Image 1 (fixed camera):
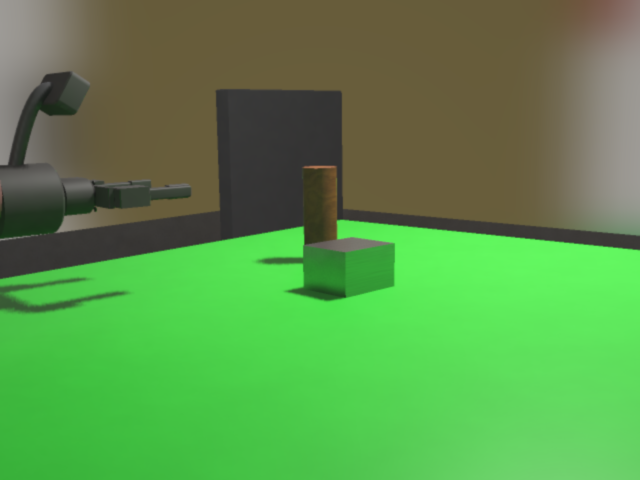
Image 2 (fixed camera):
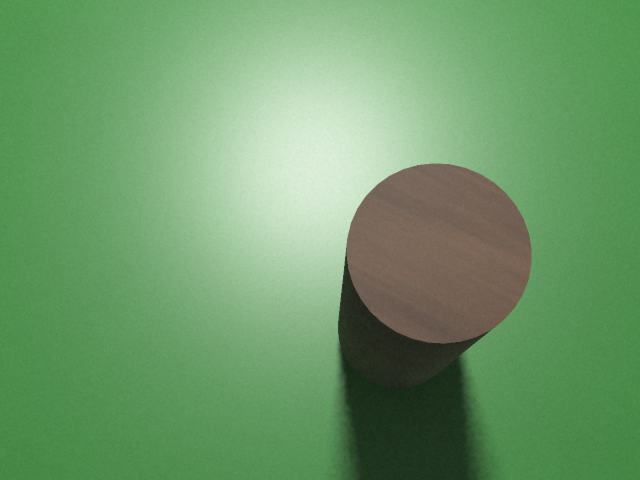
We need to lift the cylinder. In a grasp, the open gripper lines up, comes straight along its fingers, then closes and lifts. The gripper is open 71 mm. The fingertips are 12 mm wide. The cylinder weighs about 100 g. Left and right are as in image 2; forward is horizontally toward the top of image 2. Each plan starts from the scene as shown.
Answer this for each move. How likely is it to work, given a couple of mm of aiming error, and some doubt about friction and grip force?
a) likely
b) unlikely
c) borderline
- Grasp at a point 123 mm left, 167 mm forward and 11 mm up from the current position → a
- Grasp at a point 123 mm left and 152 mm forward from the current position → c
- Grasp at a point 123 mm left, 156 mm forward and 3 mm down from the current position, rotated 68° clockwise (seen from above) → a
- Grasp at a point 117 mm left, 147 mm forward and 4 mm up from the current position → b
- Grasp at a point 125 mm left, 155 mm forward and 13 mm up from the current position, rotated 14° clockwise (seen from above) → a
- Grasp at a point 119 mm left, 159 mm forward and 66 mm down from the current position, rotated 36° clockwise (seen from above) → a
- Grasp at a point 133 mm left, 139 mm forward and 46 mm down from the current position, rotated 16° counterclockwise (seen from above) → b
